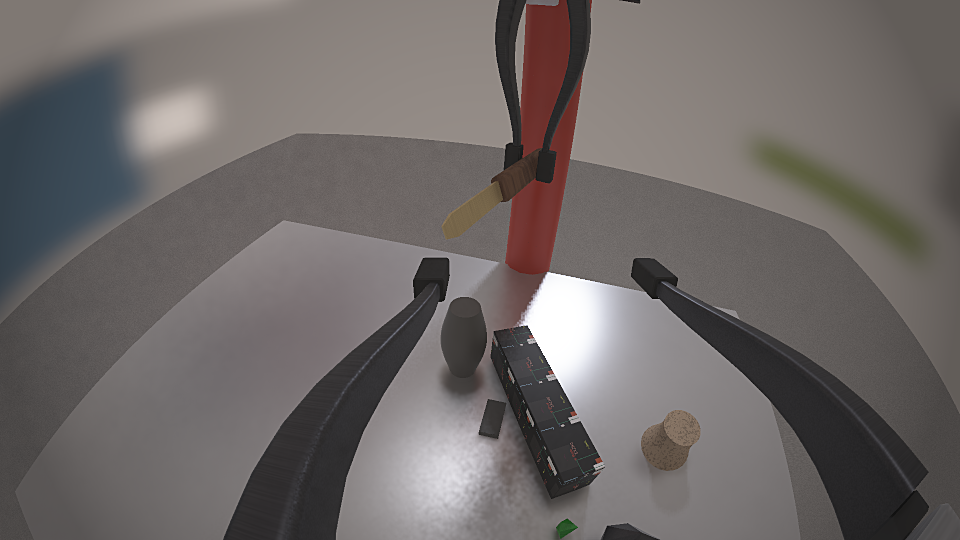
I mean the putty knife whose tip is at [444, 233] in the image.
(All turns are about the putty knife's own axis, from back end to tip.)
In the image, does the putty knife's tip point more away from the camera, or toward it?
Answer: toward
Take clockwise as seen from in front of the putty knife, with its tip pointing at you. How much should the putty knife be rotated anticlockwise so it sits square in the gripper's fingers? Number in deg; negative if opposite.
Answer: -21
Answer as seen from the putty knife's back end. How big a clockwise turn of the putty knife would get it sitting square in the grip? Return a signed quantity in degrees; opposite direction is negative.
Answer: -21
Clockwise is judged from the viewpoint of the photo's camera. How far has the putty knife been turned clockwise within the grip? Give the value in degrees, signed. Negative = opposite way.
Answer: -21
